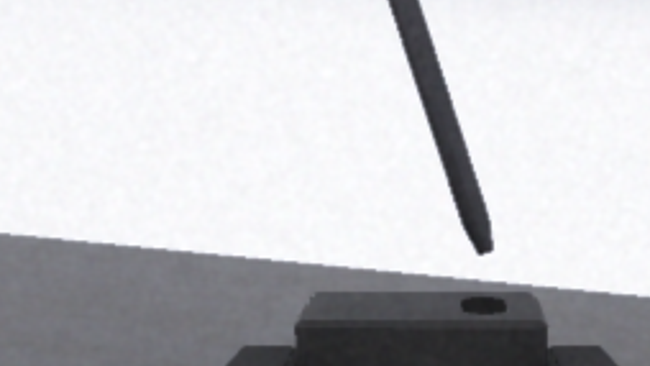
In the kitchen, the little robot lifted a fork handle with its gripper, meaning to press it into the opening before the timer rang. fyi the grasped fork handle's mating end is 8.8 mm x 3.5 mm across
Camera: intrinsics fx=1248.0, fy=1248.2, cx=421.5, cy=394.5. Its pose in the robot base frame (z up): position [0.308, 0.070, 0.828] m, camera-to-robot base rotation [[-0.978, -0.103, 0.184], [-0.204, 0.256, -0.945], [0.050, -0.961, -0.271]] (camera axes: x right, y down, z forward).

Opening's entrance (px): [483, 305]
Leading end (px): [485, 252]
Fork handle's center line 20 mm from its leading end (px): [433, 91]
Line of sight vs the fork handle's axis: 84°
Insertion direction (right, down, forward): [0.00, 0.96, 0.27]
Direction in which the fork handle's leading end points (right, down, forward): [0.32, 0.93, 0.19]
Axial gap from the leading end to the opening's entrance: 6.1 mm
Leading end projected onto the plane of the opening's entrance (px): [485, 301]

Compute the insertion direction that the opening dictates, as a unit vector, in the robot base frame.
[-0.05, -0.01, -1.00]

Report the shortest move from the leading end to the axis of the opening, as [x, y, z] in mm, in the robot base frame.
[-0.2, 2.2, 0.0]

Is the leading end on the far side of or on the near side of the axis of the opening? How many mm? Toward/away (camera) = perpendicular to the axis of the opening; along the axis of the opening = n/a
Far side, 2.2 mm

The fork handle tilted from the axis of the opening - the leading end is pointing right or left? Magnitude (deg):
Right, 19°

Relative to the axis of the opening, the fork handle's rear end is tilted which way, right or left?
Left

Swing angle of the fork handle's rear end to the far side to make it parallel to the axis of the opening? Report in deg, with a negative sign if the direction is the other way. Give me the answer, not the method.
-3

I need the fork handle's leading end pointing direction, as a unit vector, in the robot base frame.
[-0.37, -0.01, -0.93]

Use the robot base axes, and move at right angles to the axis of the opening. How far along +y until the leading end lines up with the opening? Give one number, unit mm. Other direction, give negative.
+2.2
